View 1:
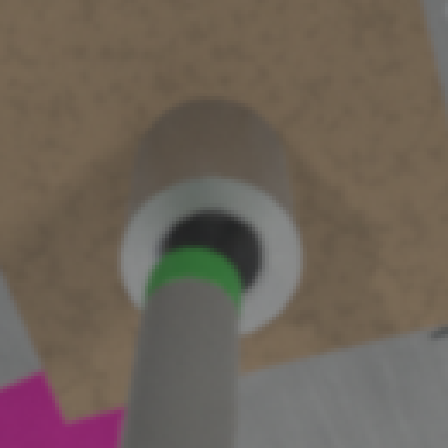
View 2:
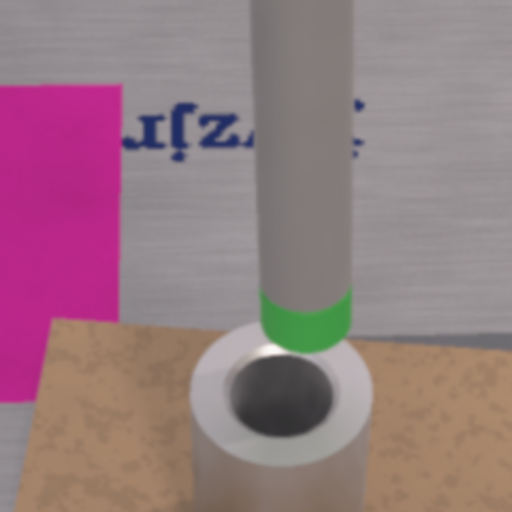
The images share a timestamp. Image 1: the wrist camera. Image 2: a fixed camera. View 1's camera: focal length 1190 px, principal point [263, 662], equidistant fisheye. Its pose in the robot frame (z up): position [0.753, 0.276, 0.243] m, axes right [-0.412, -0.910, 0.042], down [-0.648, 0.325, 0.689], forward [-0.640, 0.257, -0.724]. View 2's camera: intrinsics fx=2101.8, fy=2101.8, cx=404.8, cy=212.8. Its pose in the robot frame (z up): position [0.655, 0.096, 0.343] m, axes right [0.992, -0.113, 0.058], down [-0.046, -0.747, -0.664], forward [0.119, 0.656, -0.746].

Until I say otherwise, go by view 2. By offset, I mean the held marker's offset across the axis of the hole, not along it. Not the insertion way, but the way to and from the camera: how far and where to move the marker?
2 mm closer to the camera

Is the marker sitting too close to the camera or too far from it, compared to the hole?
Too far

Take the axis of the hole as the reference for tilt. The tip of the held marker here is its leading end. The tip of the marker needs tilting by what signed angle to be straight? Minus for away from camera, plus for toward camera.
-3.2°

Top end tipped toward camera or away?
away

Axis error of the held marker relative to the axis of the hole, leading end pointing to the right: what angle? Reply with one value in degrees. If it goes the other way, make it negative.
1.9

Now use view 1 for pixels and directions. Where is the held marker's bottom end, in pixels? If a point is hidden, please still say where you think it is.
[193, 287]

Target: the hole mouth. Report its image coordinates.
[211, 261]

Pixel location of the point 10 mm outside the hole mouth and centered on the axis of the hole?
[211, 286]

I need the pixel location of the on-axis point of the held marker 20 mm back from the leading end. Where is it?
[187, 351]

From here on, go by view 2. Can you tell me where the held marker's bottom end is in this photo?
[306, 323]

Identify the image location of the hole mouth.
[281, 390]

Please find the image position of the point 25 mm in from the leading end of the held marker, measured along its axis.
[304, 217]

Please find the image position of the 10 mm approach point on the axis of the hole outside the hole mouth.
[282, 355]

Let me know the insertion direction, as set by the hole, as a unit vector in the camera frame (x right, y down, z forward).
[-0.06, 0.66, 0.75]

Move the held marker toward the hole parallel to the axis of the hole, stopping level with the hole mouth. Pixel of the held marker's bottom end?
[304, 383]

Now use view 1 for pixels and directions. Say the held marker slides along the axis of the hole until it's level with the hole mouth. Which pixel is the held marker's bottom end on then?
[194, 246]

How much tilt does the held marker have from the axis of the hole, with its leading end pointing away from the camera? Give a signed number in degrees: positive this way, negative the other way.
-2.9
